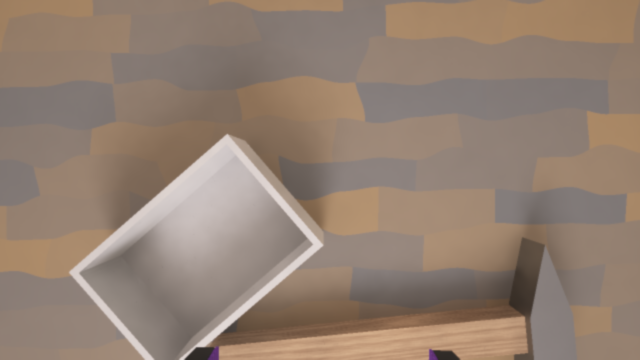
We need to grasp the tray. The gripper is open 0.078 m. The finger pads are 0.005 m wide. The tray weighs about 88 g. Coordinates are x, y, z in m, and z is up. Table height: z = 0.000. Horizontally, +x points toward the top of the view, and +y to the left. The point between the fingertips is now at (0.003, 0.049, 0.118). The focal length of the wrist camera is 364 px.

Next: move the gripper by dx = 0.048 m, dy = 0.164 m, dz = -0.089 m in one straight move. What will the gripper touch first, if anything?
The tray
